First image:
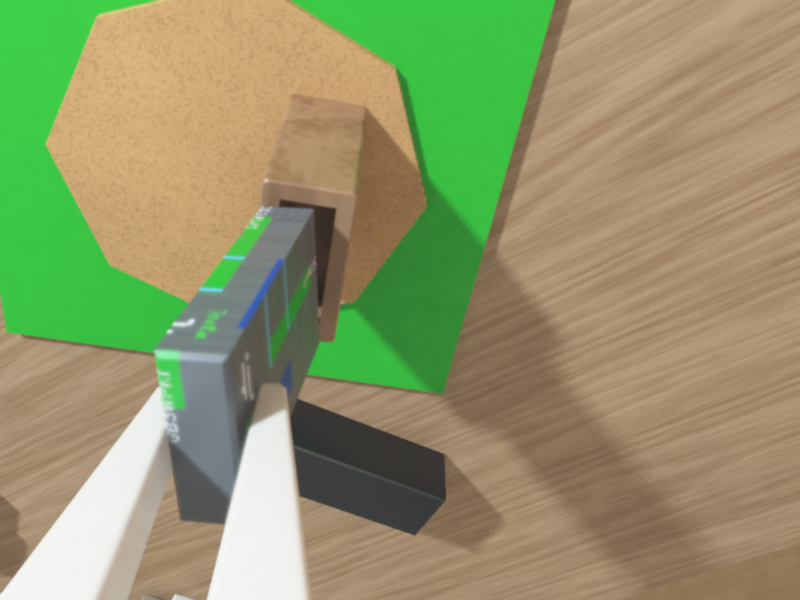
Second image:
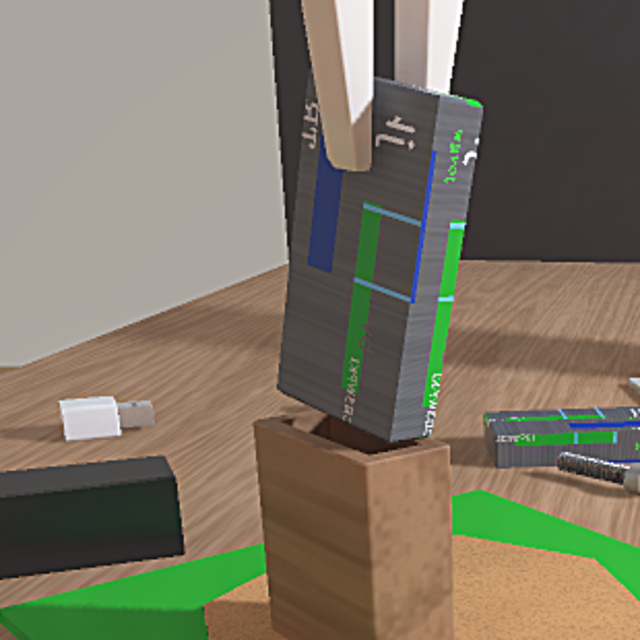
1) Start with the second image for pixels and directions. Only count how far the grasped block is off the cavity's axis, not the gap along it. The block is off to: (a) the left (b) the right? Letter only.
b
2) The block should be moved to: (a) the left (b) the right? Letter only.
a
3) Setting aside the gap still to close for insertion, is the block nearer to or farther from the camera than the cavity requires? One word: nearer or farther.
farther
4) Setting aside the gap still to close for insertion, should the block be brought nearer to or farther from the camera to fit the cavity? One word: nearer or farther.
nearer
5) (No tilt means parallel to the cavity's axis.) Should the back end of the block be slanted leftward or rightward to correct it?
It should be slanted leftward.
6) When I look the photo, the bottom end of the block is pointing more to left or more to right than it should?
left
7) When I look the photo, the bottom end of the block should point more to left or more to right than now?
right
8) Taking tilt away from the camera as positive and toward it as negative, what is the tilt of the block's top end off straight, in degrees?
-3°
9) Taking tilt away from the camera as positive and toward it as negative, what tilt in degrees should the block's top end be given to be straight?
+3°
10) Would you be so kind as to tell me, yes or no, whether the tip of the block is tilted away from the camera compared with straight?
Yes
